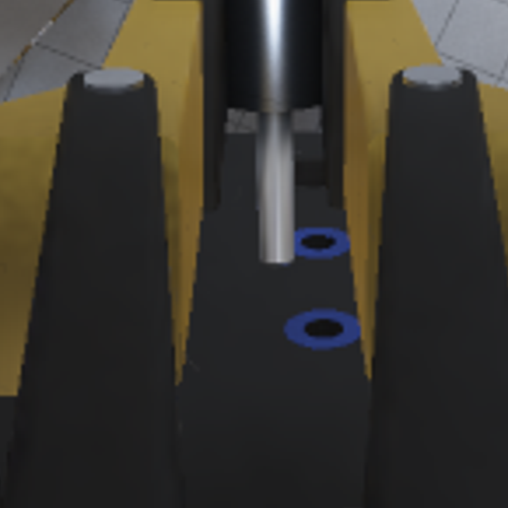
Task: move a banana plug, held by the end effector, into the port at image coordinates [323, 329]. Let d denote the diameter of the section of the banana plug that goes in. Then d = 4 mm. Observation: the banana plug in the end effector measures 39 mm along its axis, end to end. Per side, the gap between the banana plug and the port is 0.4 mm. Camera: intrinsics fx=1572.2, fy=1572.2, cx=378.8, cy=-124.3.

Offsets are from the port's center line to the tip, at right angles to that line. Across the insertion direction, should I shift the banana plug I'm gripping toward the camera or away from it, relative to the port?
I should shift it away from the camera.

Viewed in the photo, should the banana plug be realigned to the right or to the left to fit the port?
Right

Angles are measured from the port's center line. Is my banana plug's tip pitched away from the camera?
No.
